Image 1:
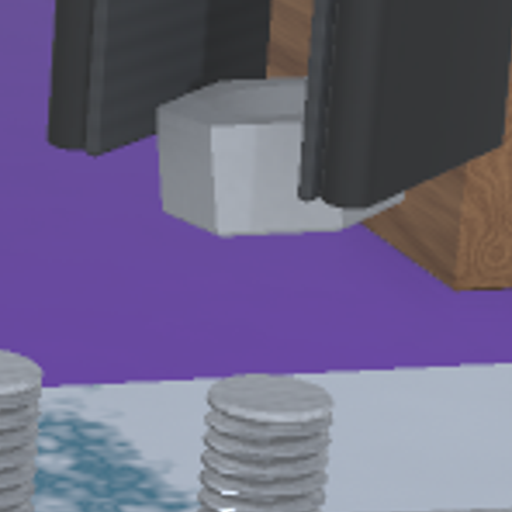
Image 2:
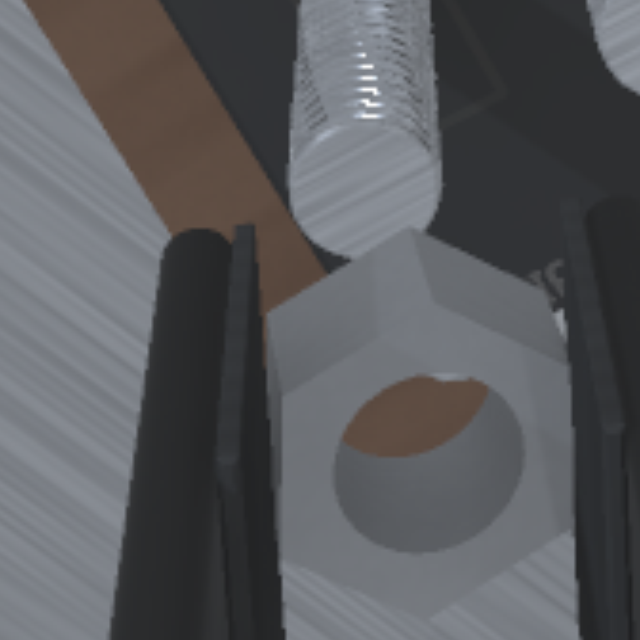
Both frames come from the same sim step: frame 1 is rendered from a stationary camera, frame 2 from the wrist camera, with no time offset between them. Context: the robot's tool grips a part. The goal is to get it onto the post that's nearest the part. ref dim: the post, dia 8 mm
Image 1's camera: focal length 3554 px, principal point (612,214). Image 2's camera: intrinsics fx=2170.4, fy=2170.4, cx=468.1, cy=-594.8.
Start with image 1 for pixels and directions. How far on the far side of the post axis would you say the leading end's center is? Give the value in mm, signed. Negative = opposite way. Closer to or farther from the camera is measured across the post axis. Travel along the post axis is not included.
3
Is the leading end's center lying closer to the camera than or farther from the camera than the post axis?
Farther
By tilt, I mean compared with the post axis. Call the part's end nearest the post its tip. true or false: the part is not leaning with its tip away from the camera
true
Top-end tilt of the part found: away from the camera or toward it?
The top end is tilted 1.7° away from the camera.
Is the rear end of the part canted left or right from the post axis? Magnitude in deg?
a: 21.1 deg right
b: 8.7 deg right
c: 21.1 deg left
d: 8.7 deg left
d
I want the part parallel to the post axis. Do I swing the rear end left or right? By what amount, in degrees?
8.7 deg right
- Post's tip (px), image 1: (271,393)
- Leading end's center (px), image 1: (284,208)
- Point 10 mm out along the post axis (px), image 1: (286,237)
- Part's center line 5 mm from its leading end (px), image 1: (279,129)
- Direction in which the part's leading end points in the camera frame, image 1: [0.04, 0.97, 0.25]
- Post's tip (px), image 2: (364,192)
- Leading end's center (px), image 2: (404,373)
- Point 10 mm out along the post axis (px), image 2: (364,310)
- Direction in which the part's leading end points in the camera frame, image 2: [-0.19, -0.14, 0.97]
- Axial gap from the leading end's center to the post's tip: 11 mm
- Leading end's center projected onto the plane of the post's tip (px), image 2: (400,240)
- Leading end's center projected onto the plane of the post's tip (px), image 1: (268,376)
